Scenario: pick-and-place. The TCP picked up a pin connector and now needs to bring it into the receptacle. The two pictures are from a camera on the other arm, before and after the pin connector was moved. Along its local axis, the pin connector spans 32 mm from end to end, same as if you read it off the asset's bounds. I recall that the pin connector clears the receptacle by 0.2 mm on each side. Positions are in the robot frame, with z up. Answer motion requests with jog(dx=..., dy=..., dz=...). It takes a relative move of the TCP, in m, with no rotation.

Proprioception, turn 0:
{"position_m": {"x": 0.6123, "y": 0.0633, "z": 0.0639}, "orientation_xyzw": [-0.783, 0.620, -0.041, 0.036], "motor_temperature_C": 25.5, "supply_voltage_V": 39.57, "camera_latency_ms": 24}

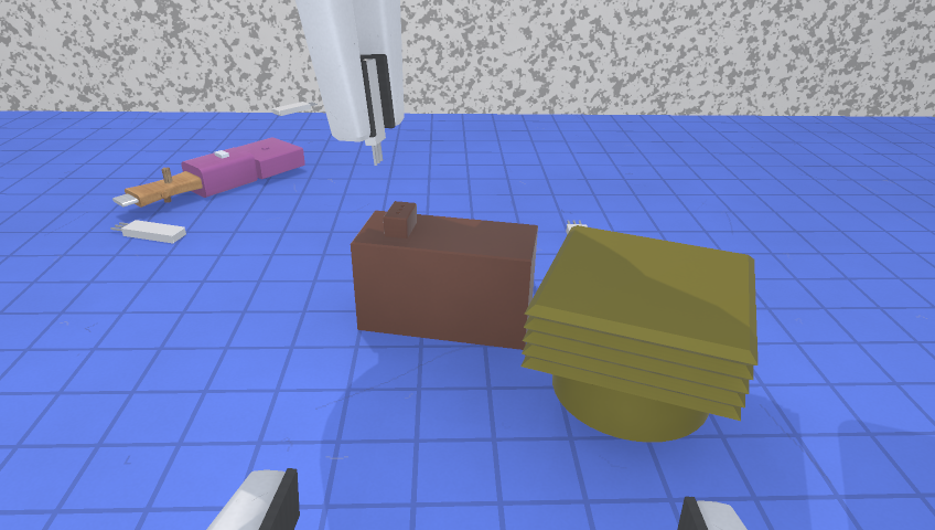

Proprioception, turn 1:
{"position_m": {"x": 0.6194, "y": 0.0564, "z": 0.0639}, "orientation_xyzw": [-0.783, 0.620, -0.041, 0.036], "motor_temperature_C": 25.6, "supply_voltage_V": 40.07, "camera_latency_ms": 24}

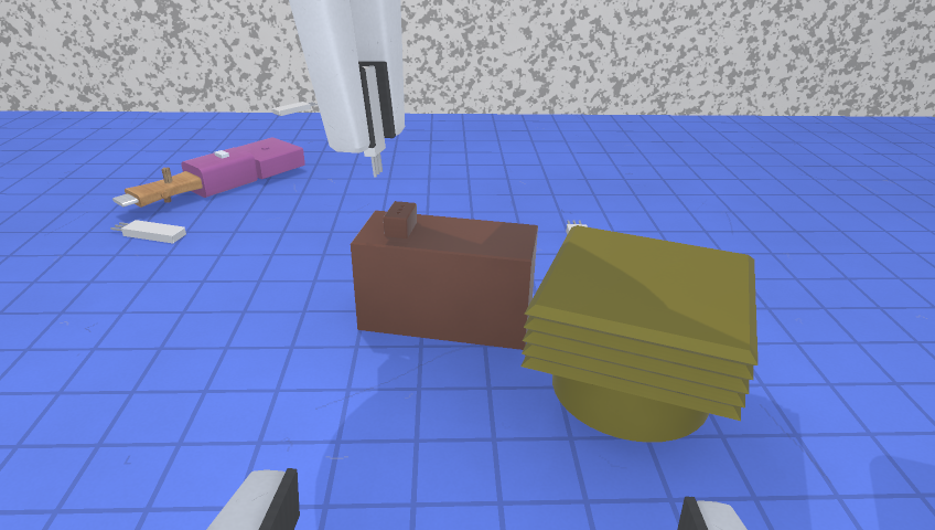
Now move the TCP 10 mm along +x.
jog(dx=0.0100, dy=0.0000, dz=0.0000)

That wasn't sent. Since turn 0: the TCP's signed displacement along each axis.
{"x": 0.0071, "y": -0.0069, "z": 0.0000}
